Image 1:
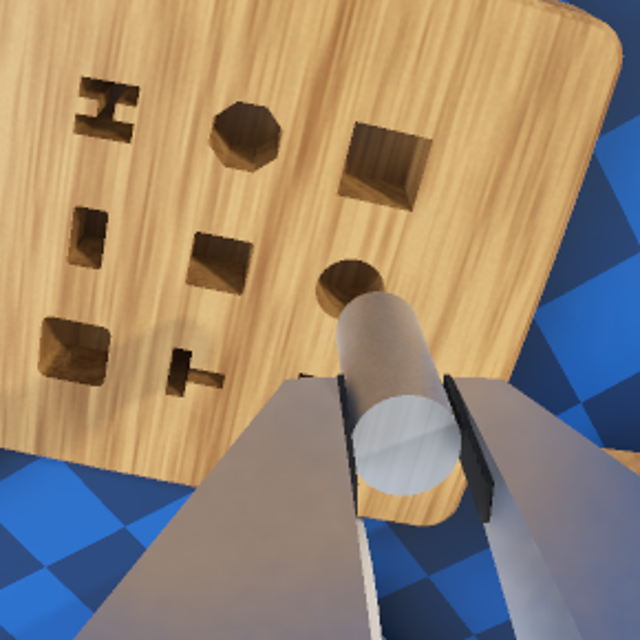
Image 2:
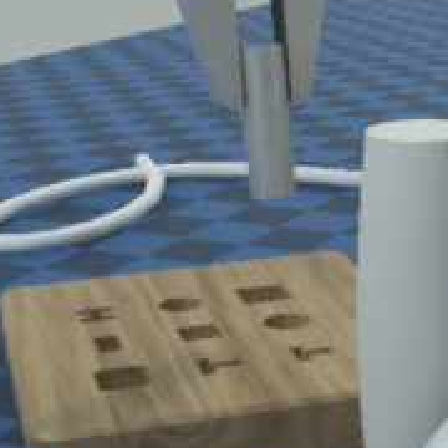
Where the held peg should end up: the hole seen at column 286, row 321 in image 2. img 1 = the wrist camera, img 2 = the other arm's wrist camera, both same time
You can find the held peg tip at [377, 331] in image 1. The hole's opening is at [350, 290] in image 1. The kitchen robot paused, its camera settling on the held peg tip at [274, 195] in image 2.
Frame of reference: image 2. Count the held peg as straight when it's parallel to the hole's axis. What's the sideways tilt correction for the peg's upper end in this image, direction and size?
Right, 4°
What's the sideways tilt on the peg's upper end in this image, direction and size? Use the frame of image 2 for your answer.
Left, 4°
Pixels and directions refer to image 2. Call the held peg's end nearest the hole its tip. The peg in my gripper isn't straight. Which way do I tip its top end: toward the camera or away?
Toward the camera.
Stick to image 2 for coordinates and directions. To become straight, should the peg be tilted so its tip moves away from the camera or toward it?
It should be tilted so its tip moves away from the camera.
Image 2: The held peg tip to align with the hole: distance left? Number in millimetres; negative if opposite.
-2
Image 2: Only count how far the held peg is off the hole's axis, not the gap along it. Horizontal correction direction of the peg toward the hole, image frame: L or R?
R
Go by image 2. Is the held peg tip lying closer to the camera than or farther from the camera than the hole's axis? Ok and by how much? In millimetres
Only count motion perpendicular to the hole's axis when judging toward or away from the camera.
8 mm farther
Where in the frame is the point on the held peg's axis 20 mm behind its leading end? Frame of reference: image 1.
[393, 393]
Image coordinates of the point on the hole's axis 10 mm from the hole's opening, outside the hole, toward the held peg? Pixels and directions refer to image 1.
[353, 320]
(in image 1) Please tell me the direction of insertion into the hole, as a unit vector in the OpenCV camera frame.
[0.01, -0.50, 0.87]
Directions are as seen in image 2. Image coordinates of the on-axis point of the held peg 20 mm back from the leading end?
[264, 106]
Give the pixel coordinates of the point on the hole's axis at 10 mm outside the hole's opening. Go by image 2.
[285, 280]
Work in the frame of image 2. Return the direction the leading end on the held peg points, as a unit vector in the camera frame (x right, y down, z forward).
[0.11, 0.96, 0.27]
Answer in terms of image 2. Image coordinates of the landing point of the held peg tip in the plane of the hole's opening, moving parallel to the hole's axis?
[277, 310]
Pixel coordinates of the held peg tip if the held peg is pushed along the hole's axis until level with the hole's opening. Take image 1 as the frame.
[364, 244]
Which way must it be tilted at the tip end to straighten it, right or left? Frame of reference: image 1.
right
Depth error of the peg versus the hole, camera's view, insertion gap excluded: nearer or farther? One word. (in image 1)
nearer
